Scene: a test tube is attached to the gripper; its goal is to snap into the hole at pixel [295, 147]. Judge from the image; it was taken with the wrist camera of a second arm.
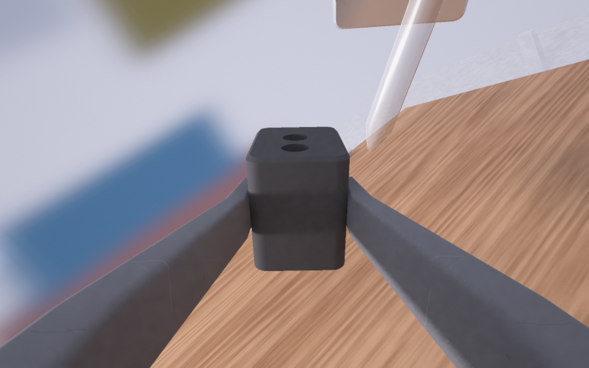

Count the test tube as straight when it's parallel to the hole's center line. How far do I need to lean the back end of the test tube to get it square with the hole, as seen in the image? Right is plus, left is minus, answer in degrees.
-15°
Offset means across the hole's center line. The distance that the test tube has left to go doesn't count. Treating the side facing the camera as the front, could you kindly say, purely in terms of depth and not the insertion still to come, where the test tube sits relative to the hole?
In front of it
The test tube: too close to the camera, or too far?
Too close
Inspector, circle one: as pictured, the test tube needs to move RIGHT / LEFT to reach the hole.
Left
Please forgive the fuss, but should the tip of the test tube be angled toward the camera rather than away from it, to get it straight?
Yes
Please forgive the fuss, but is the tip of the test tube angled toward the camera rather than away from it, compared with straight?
No
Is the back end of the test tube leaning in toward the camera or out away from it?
toward
